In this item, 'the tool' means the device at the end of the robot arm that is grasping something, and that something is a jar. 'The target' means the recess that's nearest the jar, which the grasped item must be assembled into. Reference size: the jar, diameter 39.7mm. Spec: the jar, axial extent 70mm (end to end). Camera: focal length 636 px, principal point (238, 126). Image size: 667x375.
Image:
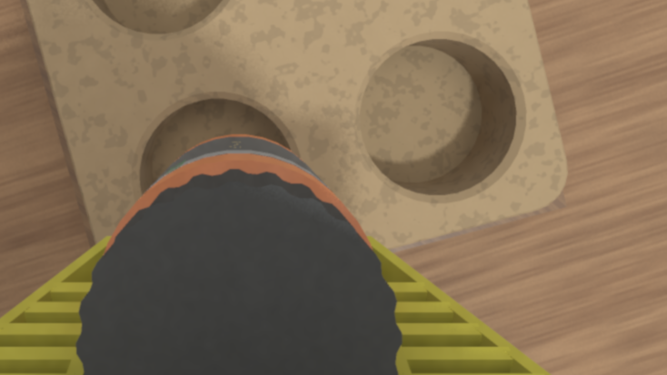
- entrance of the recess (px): (217, 177)
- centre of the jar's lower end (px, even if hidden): (238, 221)
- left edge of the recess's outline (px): (138, 177)
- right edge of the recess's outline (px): (296, 177)
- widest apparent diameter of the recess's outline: 158 px
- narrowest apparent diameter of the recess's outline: 155 px
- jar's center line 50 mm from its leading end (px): (238, 290)
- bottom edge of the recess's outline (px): (217, 255)
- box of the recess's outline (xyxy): [139, 99, 295, 254]
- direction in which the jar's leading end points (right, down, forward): [0.00, -0.05, 1.00]
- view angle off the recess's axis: 8 deg

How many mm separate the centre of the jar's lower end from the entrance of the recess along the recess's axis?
Can't tell exactly from nearly end-on: about 33 to 53 mm. A look from the side would settle it.
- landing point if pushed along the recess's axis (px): (238, 192)
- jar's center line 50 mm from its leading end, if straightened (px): (238, 290)

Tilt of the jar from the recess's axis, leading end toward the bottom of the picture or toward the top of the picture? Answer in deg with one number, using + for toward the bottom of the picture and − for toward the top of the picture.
0

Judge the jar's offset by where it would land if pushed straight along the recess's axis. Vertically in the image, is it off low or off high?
Low

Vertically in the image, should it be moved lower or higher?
Higher
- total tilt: 0 deg
